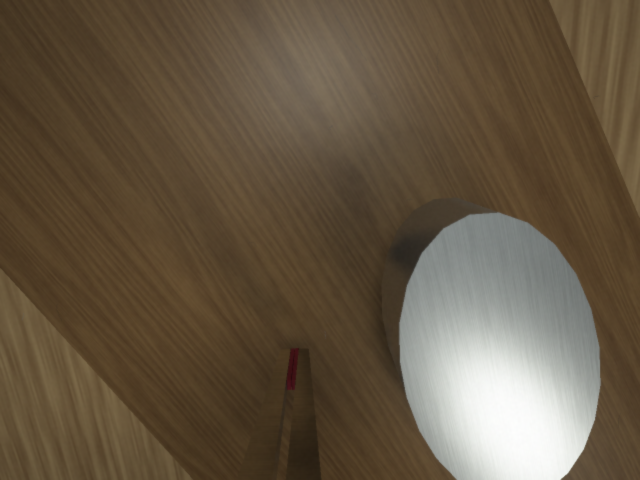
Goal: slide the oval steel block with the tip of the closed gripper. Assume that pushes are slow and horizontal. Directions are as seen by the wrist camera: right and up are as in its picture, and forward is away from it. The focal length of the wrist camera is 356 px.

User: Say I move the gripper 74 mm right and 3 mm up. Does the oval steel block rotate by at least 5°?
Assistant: No

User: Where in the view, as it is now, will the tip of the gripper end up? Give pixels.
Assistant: [451, 346]
